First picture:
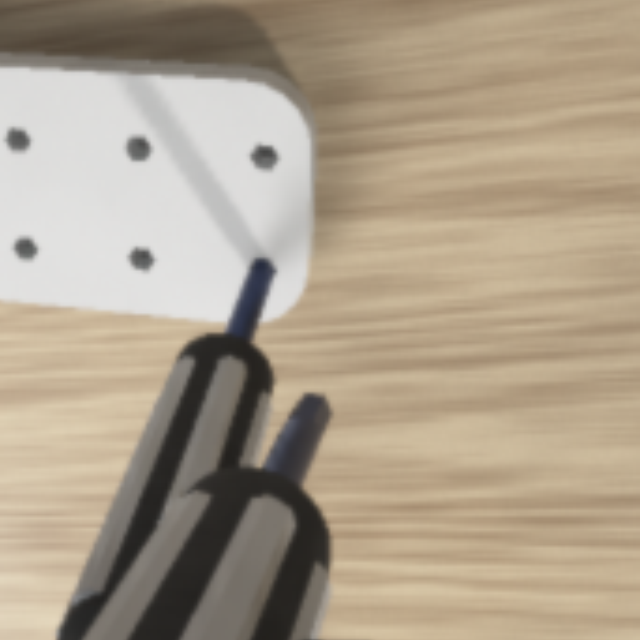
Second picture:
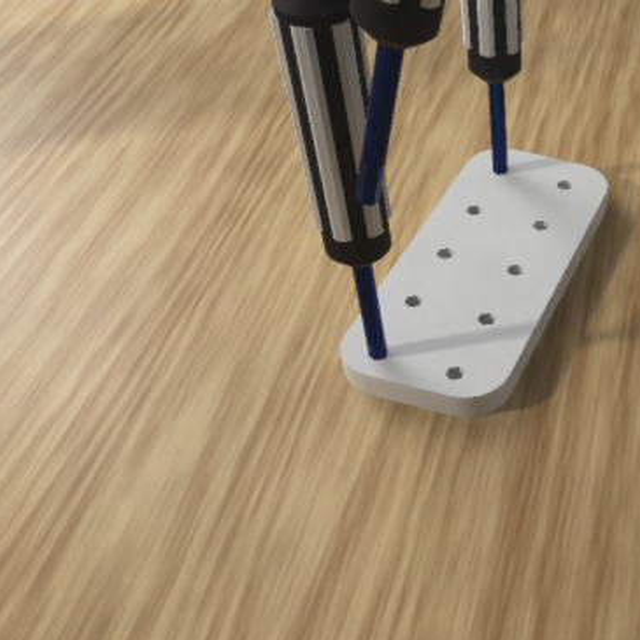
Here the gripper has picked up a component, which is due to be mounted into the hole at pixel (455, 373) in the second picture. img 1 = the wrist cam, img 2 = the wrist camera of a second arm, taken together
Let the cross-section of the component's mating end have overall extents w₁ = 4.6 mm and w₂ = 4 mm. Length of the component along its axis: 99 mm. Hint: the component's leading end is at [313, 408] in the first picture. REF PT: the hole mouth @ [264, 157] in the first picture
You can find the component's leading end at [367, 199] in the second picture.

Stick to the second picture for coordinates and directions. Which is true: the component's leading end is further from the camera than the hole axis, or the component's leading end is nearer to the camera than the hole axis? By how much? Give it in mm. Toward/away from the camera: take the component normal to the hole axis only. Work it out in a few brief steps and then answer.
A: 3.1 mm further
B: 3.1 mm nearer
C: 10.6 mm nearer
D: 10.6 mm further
The second picture: tip at [367, 199], hole at [455, 373]
The first picture: tip at [313, 408], hole at [264, 157]
Let g be the gap along the axis, d the offset away from the second picture's camera, and s the offset to the right in the second picture
s ≈ -13.3 mm
In the second picture it looks 34.8 mm out along the axis: 0.7 g + 0.71 d + 0.03 s = 34.8
In the first picture it looks 17.0 mm across the axis (right is positive): -0.65 d - 0.76 s = 17.0
Solving: g = 61.0 mm, d = -10.6 mm
Answer: C
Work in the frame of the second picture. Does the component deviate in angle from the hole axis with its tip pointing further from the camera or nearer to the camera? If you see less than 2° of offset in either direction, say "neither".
Further
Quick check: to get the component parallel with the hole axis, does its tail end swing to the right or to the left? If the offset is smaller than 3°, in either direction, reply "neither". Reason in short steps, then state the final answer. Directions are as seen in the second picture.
Tip at [367, 199]
30 mm back along its center line: [387, 66]
If it were straight, that would be at [342, 54]
The difference has a component of 43.2 px to the right
At about 6.03 px/mm, that's 43.2 / 6.03 = 7.2 mm
Its tail end leans asin(7.2 / 30) = 14° that way, so its tip points to the left
Answer: Left
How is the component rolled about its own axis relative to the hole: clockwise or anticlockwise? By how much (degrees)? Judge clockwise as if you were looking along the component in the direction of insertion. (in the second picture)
Can't tell exactly from this view: probably between 25° clockwise and 6° anticlockwise. I'd look again from closer, or from another side.
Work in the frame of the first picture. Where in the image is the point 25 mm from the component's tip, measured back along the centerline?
[277, 485]
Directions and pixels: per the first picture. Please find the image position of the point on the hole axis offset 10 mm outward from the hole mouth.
[253, 181]
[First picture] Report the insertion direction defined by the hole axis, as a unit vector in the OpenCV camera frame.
[0.24, -0.42, 0.88]
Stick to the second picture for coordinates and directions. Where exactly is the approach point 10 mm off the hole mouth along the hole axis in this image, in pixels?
[451, 343]
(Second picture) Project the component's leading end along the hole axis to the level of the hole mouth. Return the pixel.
[402, 411]
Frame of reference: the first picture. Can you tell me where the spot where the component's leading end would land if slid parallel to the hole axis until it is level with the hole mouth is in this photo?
[361, 202]
